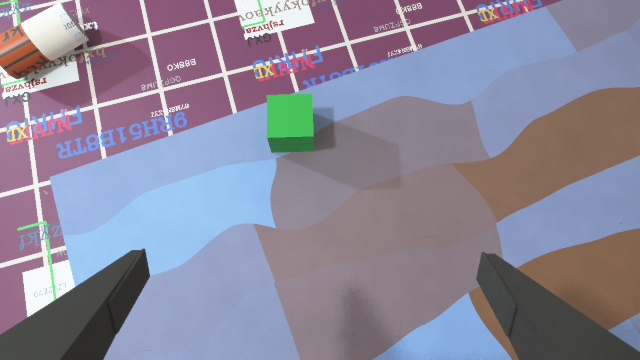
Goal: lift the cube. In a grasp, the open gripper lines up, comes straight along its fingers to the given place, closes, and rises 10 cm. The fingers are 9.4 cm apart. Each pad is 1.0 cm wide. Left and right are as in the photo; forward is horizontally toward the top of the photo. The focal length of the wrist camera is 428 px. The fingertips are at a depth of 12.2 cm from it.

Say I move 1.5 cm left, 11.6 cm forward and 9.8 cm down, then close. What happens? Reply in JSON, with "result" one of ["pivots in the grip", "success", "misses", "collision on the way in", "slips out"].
{"result": "misses"}

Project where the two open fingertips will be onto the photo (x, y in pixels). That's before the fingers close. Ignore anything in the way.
(205, 69) and (369, 72)
